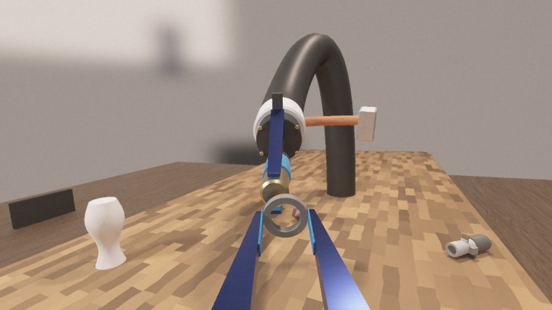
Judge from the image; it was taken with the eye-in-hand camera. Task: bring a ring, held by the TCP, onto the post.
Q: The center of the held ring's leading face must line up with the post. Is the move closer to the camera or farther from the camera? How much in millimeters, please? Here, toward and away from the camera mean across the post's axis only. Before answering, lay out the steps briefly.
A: Leading end at (285, 213), post at (274, 194)
Gap along the axis ≈ 6.3 mm
Pushed straight on, it lands at (285, 209)
Its miss has a component of 14.6 px farther from the camera
Scale that way ≈ 1.18 px/mm
Offset = 14.6 / 1.18 = 12.4 mm
Answer: closer, 12.4 mm
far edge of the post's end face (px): (273, 205)
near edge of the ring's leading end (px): (286, 193)
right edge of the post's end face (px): (286, 195)
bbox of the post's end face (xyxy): [262, 182, 286, 205]
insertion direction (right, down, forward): [0.04, -0.25, 0.97]
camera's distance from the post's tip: 21.2 cm
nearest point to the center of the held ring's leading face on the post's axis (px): (274, 197)
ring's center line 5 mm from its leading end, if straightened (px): (285, 216)
